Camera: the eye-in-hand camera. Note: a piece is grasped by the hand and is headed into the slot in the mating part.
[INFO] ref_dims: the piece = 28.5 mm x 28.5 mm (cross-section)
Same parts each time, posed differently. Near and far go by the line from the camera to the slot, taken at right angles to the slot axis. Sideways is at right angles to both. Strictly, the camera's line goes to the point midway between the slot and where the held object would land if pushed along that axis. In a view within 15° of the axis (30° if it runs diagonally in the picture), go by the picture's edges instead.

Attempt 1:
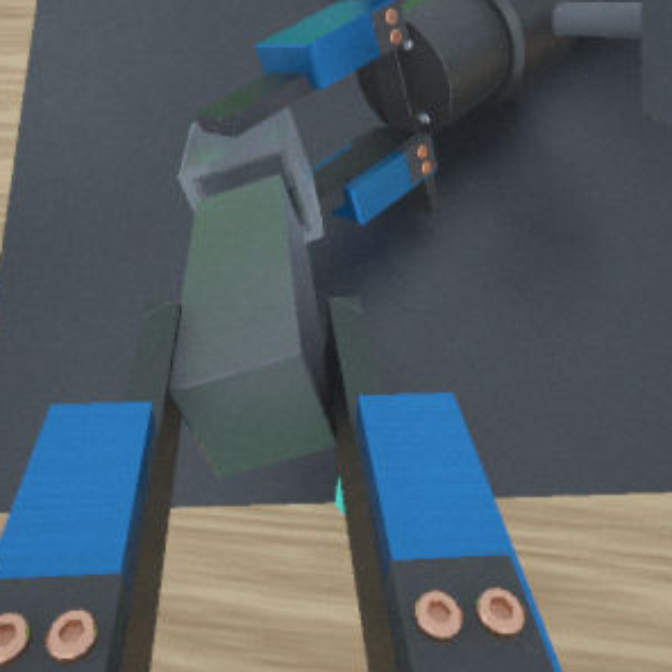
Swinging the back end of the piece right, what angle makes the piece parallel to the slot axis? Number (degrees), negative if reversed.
-0.4
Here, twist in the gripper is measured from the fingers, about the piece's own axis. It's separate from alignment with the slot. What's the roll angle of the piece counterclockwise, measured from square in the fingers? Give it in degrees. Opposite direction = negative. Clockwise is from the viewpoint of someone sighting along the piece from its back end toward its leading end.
+19.3
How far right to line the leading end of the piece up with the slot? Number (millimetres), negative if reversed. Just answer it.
0.0
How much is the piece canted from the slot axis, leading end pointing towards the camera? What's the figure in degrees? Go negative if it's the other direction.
-0.1
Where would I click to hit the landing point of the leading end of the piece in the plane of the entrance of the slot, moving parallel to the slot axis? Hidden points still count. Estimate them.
[253, 205]
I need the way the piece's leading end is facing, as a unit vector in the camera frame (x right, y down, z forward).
[-0.07, -0.50, 0.86]

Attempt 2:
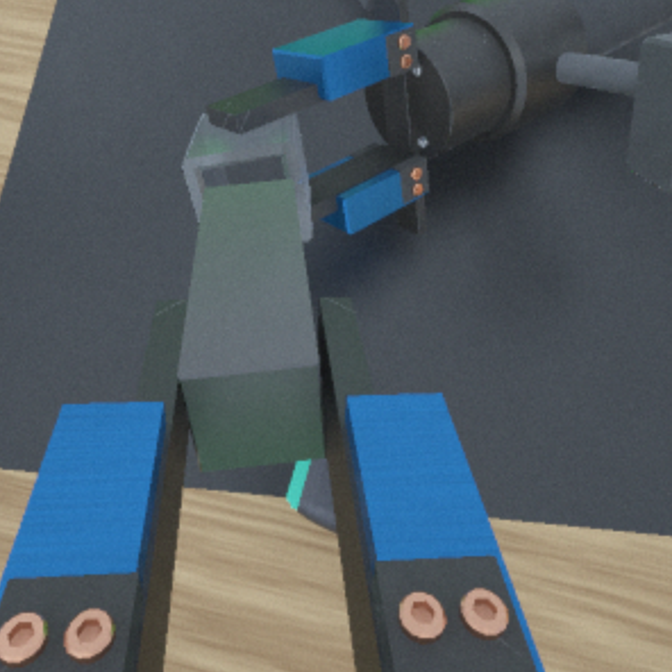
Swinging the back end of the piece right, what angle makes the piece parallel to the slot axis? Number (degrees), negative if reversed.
-3.2
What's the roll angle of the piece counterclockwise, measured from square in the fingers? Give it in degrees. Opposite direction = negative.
+6.2
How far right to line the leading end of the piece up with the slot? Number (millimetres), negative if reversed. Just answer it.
-2.5
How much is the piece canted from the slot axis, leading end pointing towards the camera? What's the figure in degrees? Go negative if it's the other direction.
+0.2
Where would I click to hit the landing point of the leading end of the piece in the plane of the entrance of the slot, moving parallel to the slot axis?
[257, 191]
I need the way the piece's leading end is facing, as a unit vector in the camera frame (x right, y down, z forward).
[-0.07, -0.51, 0.86]

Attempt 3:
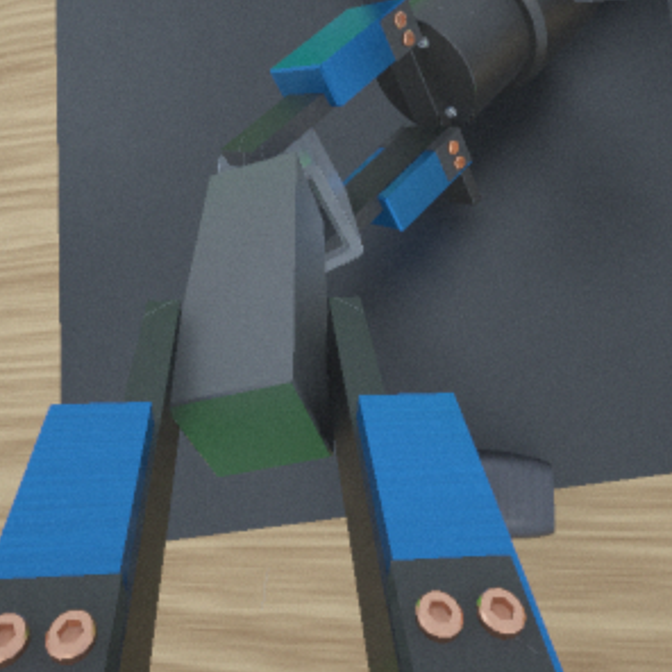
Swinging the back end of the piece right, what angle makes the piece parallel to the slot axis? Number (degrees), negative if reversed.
+4.5
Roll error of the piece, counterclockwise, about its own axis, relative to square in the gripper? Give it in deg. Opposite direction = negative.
+20.5
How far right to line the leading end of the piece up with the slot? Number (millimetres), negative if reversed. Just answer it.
+6.2
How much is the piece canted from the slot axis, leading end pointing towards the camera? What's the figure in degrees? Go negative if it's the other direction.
+7.9
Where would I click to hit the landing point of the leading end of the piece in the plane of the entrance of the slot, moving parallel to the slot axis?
[267, 186]
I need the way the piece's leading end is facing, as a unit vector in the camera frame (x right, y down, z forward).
[0.01, -0.63, 0.78]

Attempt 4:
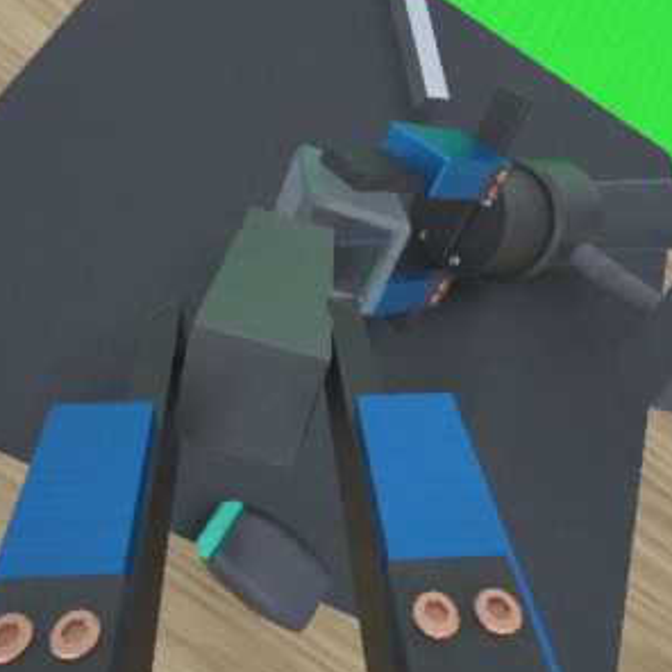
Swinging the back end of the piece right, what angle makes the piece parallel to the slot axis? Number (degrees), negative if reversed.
+4.5
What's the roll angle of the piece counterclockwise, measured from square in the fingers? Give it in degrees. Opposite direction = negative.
-14.7
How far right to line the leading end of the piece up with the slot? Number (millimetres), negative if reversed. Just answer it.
+19.8
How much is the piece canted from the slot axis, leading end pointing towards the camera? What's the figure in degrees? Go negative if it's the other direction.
-9.7
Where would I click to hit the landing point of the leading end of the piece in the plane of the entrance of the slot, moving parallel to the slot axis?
[281, 242]
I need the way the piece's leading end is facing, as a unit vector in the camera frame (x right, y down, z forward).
[0.06, -0.32, 0.94]

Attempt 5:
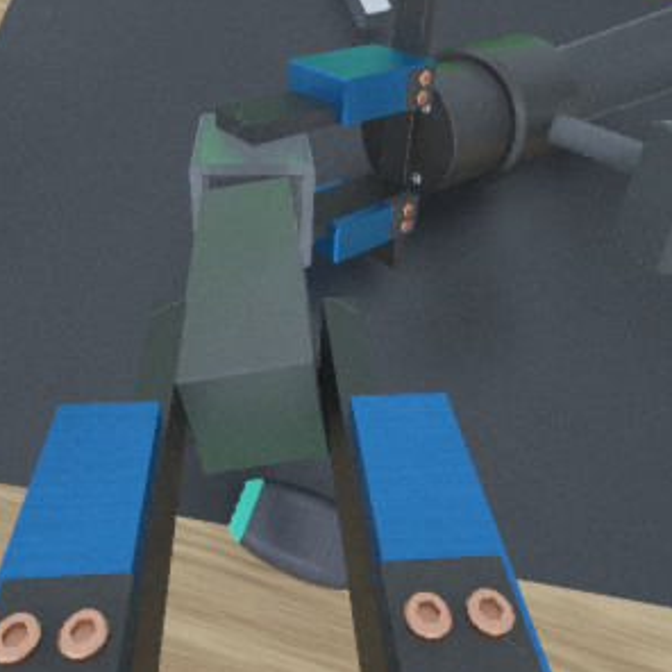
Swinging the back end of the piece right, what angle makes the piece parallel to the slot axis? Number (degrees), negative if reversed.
-0.2
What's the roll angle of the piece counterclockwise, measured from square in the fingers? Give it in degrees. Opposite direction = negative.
+10.1
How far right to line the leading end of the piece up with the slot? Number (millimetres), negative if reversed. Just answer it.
+0.1
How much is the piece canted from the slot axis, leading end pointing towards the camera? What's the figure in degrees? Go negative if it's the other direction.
0.0
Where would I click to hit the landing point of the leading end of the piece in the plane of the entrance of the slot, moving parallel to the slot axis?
[252, 212]
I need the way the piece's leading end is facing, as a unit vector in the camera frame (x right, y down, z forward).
[-0.07, -0.51, 0.86]

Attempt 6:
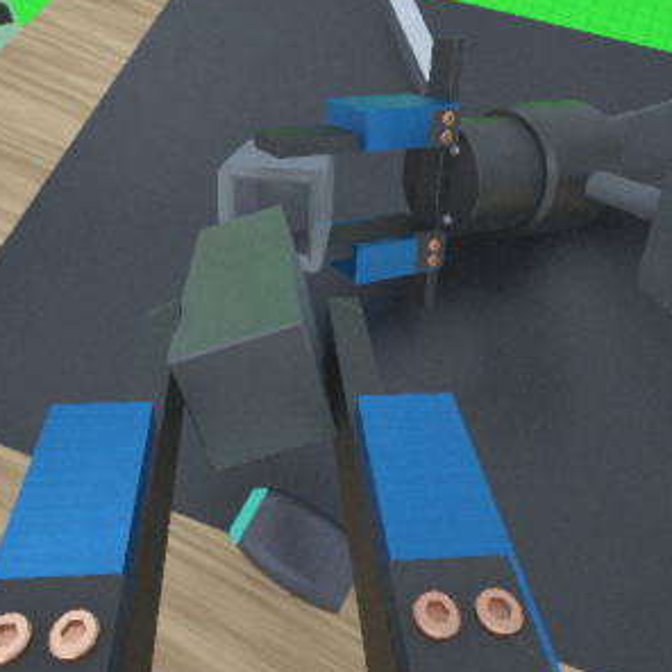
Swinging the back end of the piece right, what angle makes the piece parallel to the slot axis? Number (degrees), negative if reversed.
-9.5
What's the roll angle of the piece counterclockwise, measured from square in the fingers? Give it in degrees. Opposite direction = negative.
+17.6
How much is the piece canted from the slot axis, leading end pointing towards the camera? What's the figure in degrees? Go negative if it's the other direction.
-7.1
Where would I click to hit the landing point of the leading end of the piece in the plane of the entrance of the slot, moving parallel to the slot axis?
[269, 224]
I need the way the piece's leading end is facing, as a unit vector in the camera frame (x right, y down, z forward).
[-0.07, -0.33, 0.94]

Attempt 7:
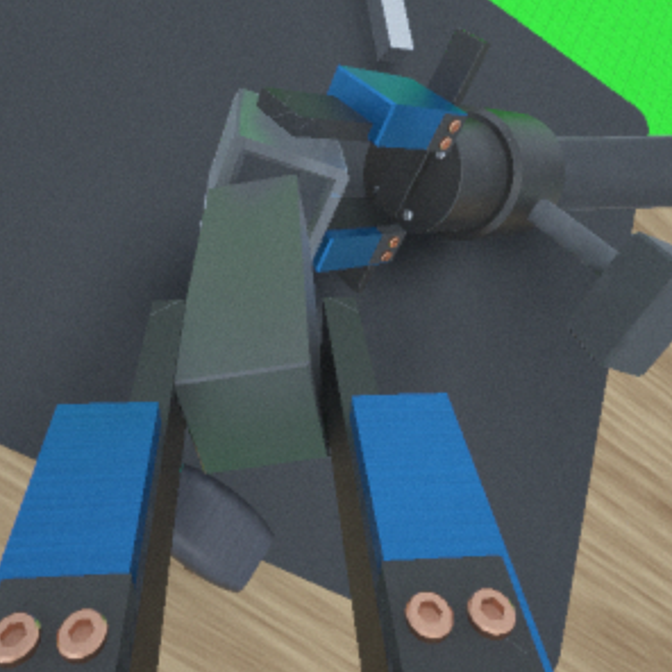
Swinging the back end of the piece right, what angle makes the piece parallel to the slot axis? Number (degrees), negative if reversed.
+1.2
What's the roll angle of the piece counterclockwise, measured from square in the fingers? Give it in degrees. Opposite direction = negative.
+11.1
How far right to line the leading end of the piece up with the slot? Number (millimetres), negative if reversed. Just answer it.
+3.9
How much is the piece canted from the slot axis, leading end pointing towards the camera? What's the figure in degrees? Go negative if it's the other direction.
+0.5
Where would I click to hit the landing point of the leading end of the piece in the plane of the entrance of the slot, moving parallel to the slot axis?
[261, 209]
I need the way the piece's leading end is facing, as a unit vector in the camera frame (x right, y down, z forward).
[-0.03, -0.52, 0.85]

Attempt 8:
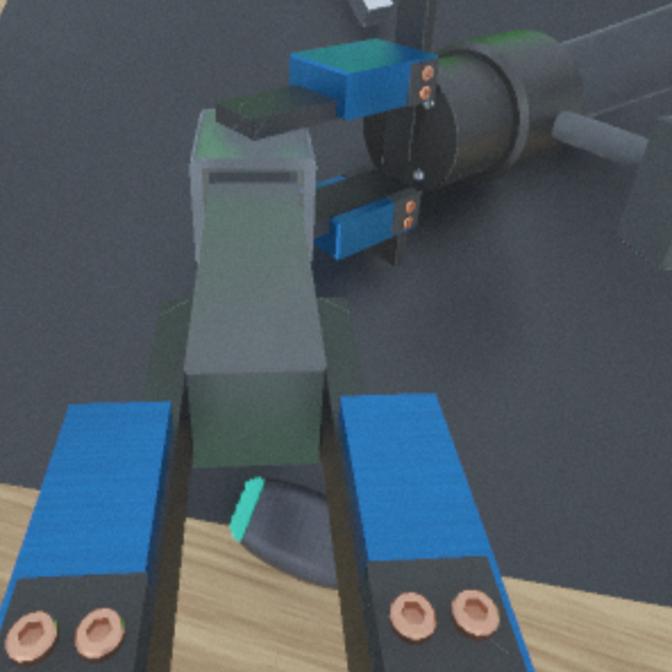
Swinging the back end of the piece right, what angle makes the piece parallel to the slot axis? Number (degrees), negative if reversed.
0.0
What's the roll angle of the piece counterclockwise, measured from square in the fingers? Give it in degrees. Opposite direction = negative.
0.0
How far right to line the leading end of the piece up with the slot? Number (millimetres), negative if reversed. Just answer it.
0.0
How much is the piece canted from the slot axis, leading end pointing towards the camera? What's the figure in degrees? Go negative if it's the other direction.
0.0
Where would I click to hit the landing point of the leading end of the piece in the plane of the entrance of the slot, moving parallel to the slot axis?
[253, 214]
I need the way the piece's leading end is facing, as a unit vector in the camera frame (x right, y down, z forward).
[-0.07, -0.51, 0.86]
